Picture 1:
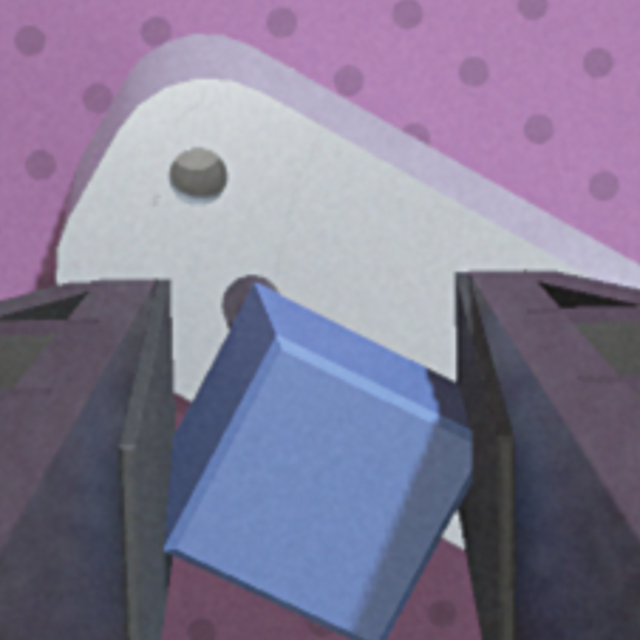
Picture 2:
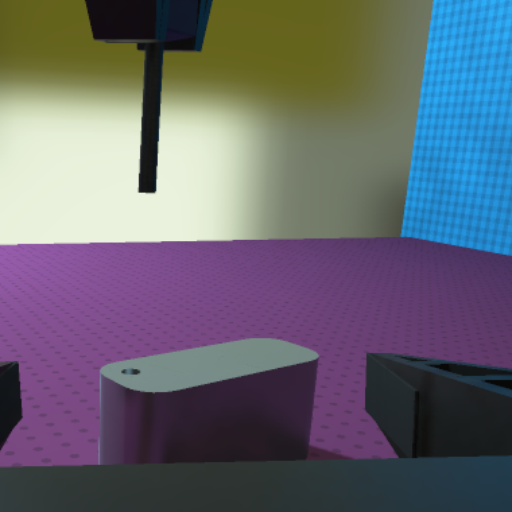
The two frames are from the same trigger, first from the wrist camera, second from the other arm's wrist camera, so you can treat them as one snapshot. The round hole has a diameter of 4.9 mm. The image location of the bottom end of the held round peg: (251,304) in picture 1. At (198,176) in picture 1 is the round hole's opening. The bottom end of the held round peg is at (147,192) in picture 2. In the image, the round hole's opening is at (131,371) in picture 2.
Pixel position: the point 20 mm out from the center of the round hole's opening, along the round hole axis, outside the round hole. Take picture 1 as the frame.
(200,220)
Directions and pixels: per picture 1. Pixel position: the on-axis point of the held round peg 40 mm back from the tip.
(312,455)
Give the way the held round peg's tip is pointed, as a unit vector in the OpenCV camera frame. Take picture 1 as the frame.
[-0.10, -0.21, 0.97]
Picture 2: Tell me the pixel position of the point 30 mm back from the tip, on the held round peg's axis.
(154,55)
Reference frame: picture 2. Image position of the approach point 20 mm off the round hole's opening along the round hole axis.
(132,293)
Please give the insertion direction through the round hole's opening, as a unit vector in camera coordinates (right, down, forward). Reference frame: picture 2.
[-0.05, 0.95, 0.30]
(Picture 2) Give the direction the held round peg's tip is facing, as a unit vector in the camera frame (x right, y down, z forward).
[-0.07, 0.97, 0.25]
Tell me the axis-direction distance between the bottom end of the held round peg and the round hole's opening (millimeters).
43.5 mm
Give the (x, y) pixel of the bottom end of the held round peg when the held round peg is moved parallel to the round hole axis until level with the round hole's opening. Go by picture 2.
(141,369)
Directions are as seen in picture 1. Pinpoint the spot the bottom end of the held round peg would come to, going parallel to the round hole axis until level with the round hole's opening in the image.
(236,194)
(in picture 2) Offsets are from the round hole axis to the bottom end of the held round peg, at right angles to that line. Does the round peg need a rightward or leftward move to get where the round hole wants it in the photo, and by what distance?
Leftward, 2.7 mm
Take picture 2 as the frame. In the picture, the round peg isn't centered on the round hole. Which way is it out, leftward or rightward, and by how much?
Rightward, 2.7 mm
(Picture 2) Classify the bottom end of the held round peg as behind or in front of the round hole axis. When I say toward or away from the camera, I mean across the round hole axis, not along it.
Behind
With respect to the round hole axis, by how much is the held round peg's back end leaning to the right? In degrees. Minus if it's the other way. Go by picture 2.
+1
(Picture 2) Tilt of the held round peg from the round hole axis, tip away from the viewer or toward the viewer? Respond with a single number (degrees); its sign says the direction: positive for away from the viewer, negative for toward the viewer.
-3
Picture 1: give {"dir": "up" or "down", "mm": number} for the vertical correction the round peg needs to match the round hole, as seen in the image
{"dir": "up", "mm": 1.5}
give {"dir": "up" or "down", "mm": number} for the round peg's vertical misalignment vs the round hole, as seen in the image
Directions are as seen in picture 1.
{"dir": "down", "mm": 1.5}
